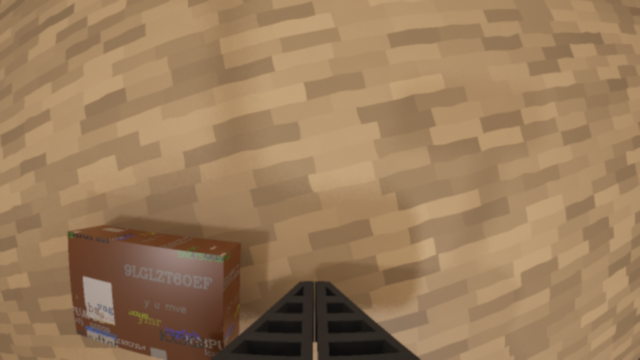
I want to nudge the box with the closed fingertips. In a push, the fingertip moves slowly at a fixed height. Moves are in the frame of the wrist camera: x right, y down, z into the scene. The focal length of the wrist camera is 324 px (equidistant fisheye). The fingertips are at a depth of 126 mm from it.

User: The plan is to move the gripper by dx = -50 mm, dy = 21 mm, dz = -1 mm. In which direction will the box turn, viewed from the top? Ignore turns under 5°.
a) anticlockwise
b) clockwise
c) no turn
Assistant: b
